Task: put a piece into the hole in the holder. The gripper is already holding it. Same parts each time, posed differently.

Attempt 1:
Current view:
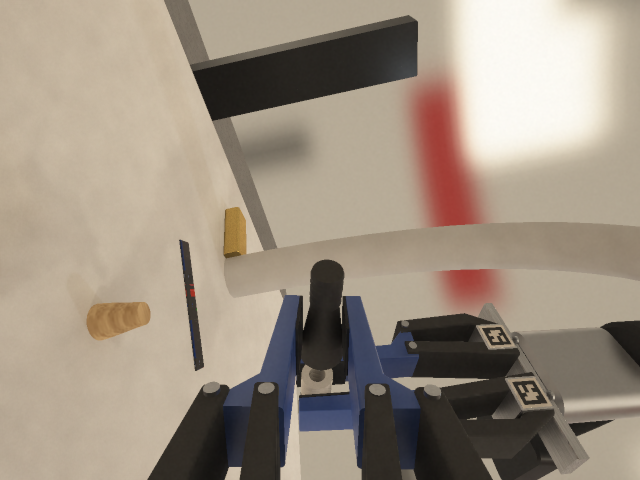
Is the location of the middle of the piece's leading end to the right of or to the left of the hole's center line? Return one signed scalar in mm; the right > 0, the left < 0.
0.9

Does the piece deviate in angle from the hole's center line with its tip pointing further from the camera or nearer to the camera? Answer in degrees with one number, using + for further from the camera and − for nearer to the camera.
4

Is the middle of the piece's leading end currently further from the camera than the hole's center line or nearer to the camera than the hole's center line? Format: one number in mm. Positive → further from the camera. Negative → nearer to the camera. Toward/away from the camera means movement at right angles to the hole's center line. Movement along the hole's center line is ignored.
2.2

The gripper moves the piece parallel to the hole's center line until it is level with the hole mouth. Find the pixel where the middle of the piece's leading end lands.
[319, 370]

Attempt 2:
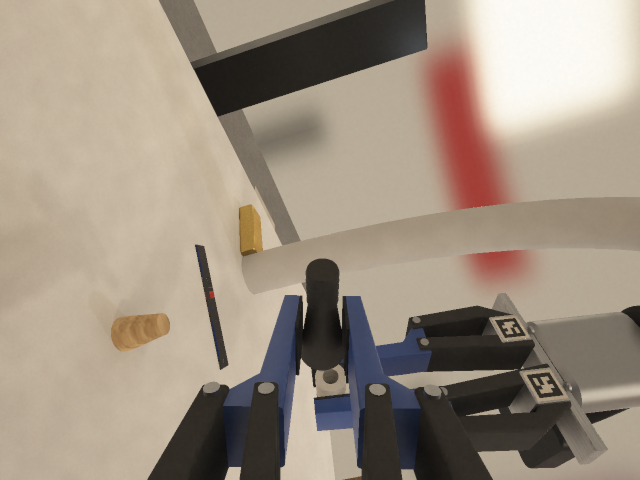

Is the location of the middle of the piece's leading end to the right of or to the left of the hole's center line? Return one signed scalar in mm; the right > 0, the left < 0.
-4.0

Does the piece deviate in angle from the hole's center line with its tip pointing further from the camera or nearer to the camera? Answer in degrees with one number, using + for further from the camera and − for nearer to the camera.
0

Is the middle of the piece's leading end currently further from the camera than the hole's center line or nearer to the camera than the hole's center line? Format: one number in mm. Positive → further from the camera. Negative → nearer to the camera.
0.2

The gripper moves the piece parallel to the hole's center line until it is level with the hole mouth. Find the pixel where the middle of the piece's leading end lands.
[322, 376]

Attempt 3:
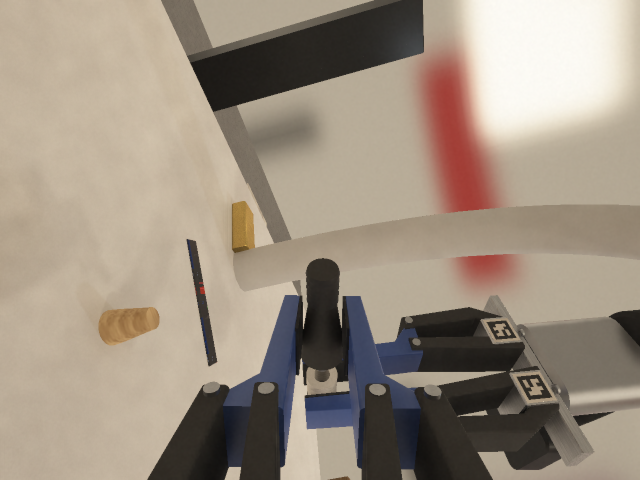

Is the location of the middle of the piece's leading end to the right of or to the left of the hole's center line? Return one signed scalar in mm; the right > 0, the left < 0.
0.0

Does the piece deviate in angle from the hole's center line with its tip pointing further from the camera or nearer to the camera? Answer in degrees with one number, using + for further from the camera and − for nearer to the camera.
0

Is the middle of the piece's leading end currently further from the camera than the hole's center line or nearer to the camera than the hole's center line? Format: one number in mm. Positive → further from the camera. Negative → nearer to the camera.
0.0

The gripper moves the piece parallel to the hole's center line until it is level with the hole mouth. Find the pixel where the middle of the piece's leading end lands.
[321, 374]
